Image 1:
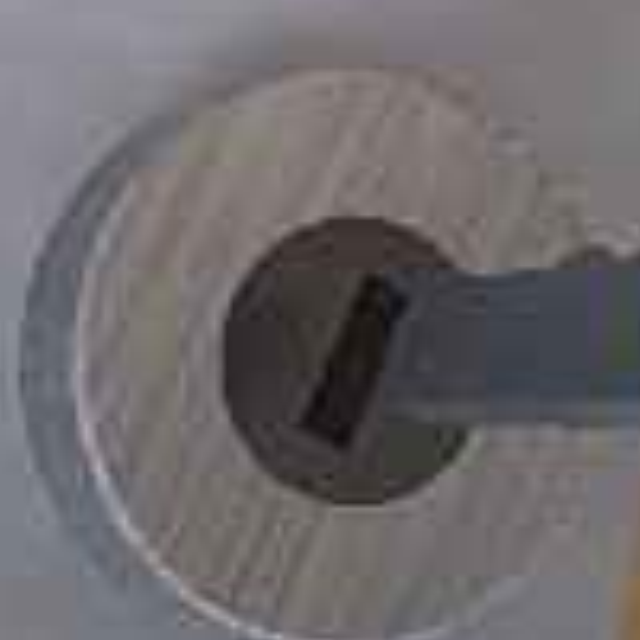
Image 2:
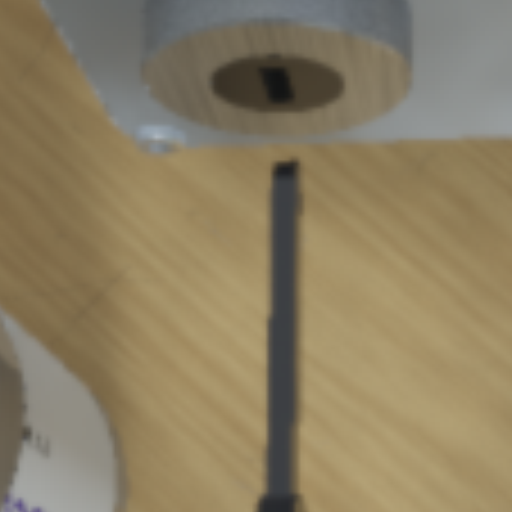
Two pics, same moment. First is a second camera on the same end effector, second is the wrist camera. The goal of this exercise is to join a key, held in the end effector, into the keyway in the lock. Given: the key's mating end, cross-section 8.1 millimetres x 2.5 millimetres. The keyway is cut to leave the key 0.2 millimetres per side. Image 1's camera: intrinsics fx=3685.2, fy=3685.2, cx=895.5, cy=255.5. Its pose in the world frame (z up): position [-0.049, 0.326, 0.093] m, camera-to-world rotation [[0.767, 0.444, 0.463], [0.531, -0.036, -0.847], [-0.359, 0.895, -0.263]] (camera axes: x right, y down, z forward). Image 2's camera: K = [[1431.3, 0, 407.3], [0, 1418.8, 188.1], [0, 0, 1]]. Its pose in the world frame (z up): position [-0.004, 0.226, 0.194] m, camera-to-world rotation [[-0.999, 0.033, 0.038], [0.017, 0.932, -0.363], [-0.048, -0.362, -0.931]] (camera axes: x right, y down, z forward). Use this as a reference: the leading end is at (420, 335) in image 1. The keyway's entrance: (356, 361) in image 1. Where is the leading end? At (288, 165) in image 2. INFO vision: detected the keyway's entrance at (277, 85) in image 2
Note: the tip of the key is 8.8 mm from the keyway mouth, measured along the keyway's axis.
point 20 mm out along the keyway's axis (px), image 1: (543, 355)
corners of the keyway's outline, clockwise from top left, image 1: (367, 270), (415, 295), (346, 452), (297, 428)
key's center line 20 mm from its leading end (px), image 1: (623, 326)
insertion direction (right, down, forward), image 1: [-0.53, 0.04, 0.85]
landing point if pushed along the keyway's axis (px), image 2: (289, 87)
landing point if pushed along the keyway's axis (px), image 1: (342, 338)
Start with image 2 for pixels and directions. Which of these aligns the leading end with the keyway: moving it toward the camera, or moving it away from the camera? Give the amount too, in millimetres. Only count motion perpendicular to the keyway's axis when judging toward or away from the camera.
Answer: toward, 0.5 mm
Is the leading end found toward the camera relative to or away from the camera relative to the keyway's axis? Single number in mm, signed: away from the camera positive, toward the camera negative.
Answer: 0.5
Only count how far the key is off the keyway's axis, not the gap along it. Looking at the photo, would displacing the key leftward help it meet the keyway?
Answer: Yes
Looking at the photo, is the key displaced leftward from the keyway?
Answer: No
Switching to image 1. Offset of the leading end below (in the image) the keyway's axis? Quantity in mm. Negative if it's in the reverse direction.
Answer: -1.1
